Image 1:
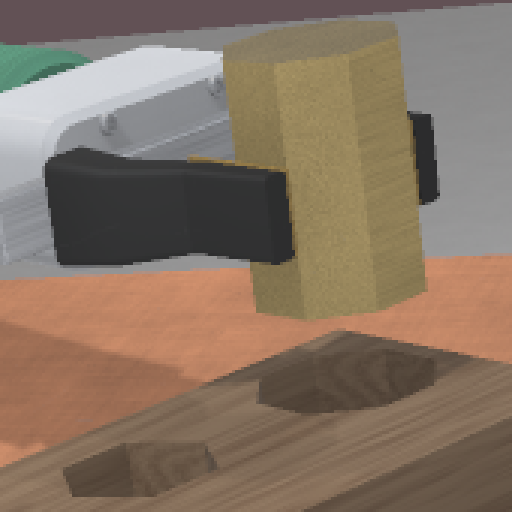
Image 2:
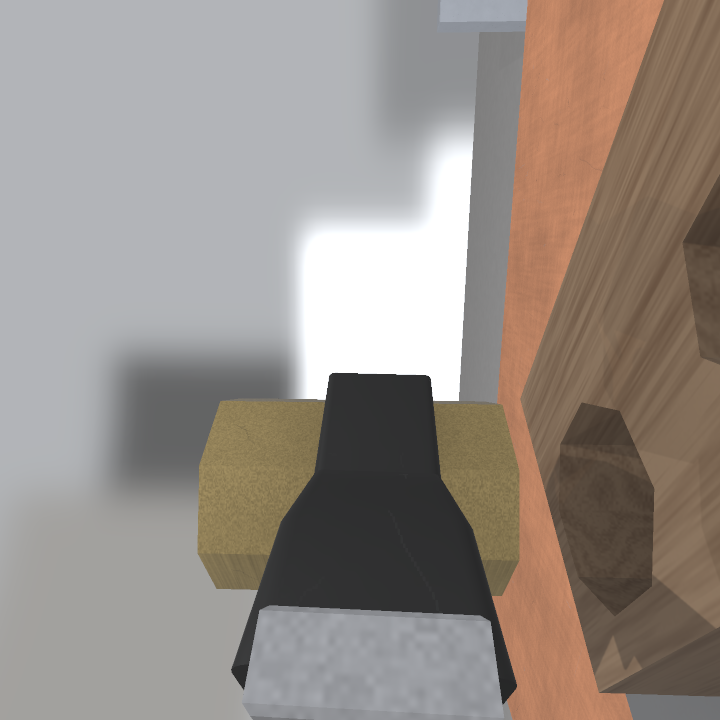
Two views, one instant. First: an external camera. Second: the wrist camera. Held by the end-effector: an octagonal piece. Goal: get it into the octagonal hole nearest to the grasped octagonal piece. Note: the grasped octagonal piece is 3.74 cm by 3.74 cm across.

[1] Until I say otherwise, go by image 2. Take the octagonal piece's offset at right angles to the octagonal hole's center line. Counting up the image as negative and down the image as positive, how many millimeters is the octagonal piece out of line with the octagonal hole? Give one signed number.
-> -1.7 mm
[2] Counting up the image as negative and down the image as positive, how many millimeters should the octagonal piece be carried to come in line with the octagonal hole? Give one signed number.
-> +1.7 mm
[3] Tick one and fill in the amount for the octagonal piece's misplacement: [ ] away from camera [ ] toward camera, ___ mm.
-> Away from camera, 0.7 mm
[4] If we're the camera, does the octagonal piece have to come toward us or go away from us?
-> toward us
